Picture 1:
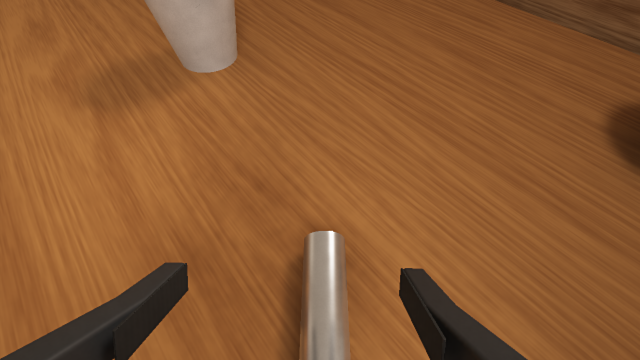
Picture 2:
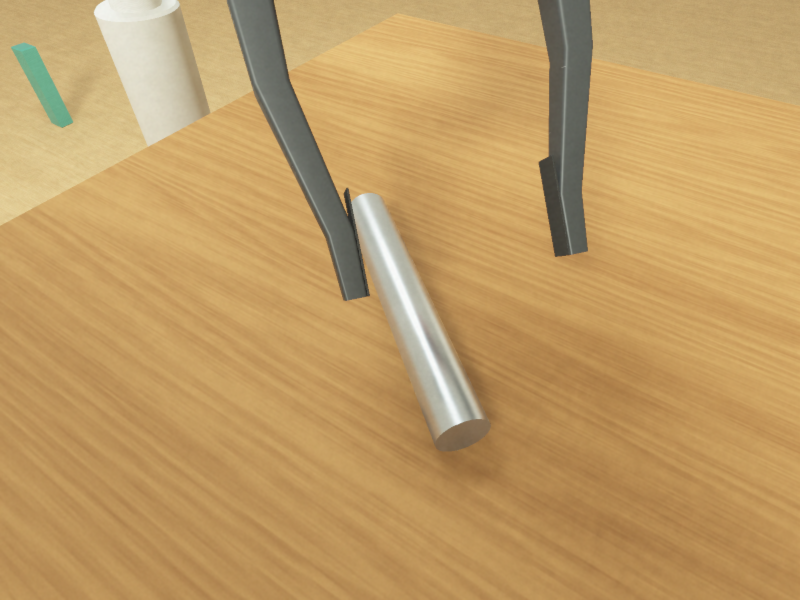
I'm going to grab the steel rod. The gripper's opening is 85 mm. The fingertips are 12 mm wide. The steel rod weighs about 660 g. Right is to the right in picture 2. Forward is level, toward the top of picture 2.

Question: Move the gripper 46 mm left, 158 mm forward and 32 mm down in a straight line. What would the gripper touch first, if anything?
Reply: Nothing
